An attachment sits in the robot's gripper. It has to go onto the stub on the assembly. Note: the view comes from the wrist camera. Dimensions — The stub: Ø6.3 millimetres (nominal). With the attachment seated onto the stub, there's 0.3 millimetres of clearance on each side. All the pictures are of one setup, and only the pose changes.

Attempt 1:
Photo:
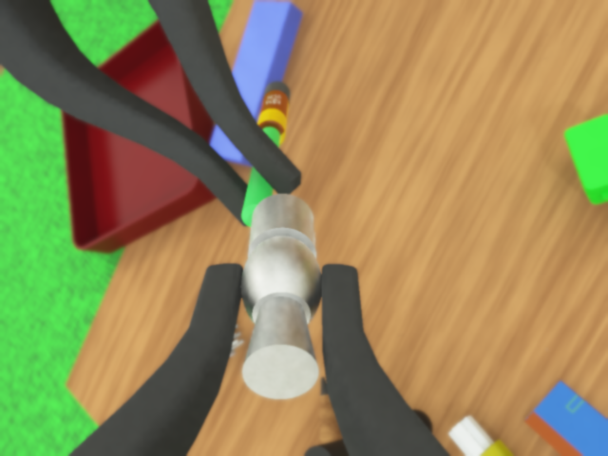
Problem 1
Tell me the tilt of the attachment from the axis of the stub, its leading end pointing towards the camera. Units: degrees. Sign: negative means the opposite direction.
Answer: 0
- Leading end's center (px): (282, 220)
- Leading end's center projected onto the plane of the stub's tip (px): (282, 219)

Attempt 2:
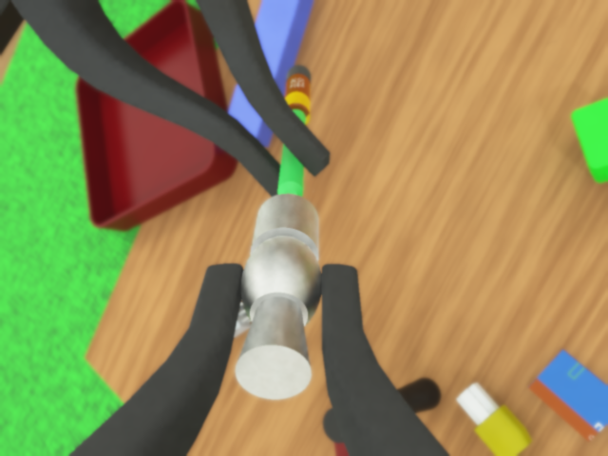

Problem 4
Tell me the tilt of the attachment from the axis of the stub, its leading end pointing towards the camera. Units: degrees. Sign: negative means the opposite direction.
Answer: -2
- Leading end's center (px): (288, 220)
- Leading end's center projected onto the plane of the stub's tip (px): (290, 189)

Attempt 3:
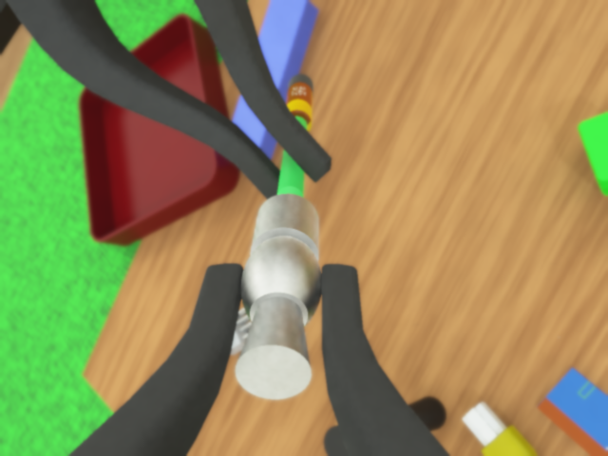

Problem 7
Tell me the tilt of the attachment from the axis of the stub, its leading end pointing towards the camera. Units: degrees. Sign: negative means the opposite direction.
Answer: 0
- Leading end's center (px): (288, 220)
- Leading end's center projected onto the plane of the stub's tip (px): (289, 200)

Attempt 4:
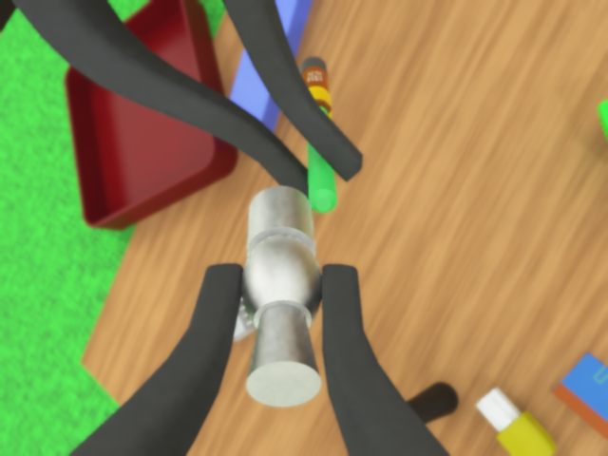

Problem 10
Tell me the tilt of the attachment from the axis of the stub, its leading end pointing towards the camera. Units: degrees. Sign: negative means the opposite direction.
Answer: 3
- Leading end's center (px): (280, 211)
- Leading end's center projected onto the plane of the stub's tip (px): (280, 209)

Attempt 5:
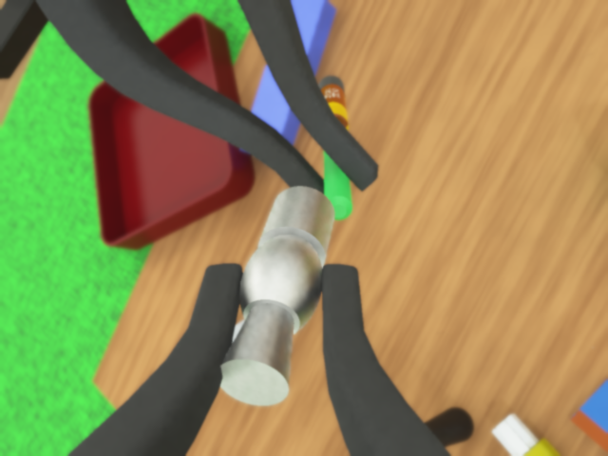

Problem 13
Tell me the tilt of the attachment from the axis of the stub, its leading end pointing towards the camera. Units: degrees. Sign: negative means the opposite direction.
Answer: 7
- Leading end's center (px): (304, 211)
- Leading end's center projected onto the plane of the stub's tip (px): (304, 208)

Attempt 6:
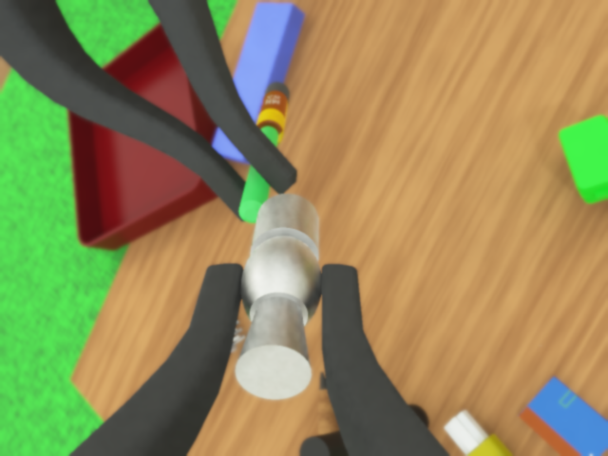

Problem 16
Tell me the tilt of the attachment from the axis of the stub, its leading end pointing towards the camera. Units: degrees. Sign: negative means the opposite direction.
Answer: 0
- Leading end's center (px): (288, 220)
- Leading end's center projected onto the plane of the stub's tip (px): (289, 207)

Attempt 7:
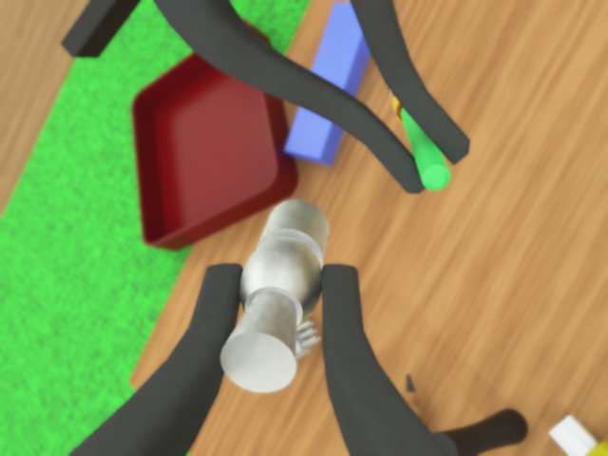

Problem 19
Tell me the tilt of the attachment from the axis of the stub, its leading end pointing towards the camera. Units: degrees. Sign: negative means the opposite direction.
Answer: -3
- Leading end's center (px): (298, 226)
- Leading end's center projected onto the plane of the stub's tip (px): (300, 213)

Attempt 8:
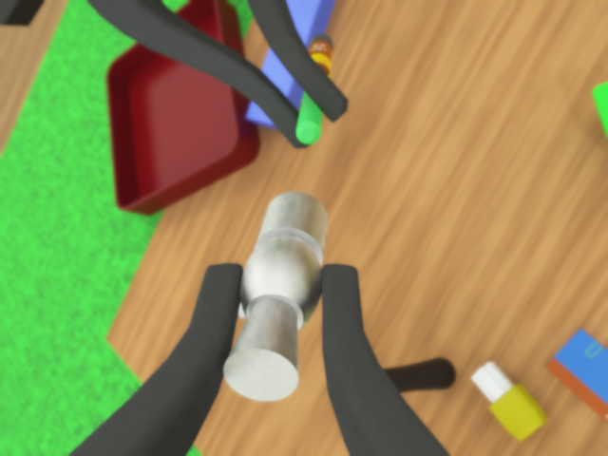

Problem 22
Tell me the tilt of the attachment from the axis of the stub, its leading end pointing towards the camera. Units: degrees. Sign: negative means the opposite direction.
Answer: 1
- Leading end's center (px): (297, 218)
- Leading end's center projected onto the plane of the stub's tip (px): (304, 166)
